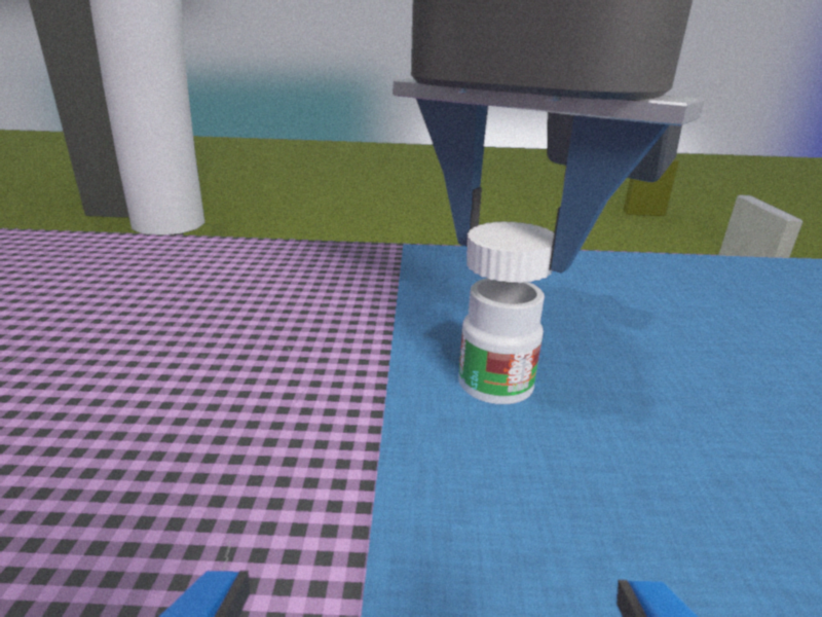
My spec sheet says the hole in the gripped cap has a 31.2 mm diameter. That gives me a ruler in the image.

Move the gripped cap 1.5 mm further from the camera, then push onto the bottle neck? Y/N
No. Swing the gripped cap's rear end 2 deg to the right, pivoting on its lower end. Then make that move, and slide it straight on.
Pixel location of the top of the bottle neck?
(507, 290)
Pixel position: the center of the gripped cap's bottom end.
(510, 264)
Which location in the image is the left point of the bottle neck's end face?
(472, 286)
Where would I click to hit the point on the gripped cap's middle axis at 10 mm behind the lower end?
(512, 241)
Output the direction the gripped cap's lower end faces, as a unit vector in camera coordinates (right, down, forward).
[0.01, 0.89, 0.46]
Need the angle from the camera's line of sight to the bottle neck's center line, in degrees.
66
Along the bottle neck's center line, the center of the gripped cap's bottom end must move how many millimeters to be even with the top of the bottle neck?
12.7 mm
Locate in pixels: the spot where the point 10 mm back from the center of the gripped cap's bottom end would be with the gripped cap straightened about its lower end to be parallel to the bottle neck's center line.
(512, 241)
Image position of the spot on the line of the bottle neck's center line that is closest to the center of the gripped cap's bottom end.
(510, 262)
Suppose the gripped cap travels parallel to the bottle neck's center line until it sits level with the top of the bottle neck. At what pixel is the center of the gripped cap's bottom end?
(506, 292)
